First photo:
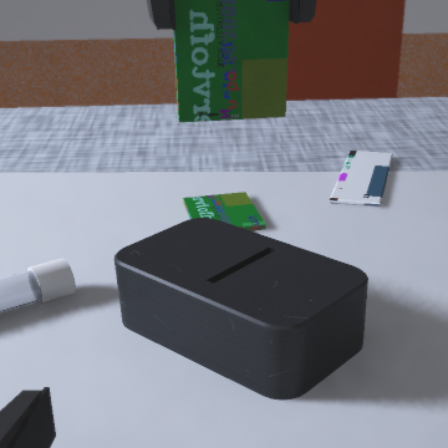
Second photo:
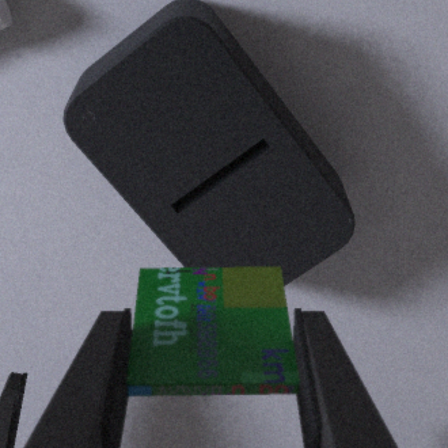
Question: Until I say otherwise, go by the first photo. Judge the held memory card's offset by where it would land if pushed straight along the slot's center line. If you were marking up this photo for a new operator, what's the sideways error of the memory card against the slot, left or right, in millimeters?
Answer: Left, 1.5 mm

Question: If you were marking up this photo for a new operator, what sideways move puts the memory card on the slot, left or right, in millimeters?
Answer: Right, 1.5 mm

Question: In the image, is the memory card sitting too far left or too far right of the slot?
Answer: Left

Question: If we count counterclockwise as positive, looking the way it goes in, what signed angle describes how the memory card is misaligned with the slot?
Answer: -38°

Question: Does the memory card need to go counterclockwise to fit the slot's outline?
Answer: Yes

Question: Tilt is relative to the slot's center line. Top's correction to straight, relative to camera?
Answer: 3° away from the camera.

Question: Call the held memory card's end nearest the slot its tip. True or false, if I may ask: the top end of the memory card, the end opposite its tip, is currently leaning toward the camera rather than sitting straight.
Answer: True

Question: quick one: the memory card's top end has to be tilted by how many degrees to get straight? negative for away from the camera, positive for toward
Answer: -3°

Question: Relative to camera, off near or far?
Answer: Near
